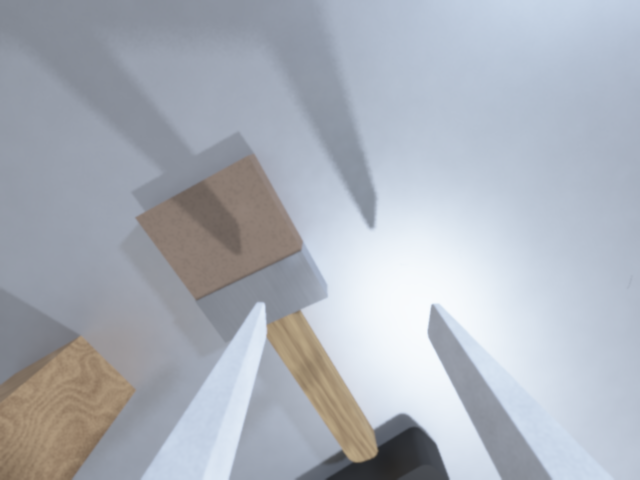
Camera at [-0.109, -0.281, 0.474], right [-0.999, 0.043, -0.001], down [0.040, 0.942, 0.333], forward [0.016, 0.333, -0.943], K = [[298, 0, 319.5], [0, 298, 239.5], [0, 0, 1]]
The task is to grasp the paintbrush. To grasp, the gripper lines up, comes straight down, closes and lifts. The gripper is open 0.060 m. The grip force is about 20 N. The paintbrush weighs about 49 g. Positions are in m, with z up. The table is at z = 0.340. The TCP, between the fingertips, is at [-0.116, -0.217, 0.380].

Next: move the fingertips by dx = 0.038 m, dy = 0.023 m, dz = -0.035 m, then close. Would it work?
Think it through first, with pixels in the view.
Open fingertips: [207, 319] and [326, 320]
Their height above the table: 0.005 m
Way in: clear.
The fingers overlap it by 0.008 m from their tips.
Width at the pads: 0.048 m
Once gripped, the pads press on it about 15° from head-on.
Weight: about 49 g
Center of mass: [274, 308], 0.009 m horizontally from the middle of where it's gripped
The pads can hold that.
Answer: Yes.
